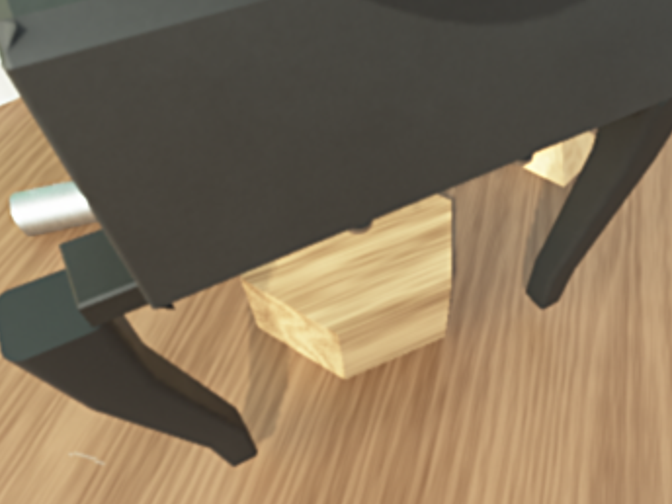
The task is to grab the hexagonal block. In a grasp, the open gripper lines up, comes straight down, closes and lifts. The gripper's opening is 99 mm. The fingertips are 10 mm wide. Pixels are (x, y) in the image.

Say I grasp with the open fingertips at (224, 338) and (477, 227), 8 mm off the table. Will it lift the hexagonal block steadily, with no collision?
Yes
